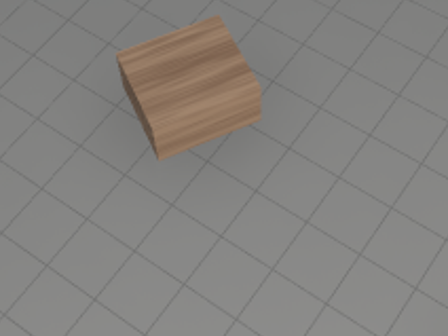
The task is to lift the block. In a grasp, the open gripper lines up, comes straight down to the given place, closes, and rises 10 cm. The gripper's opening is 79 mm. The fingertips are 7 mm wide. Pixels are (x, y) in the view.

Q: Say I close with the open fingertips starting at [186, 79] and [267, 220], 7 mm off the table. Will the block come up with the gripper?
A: No.
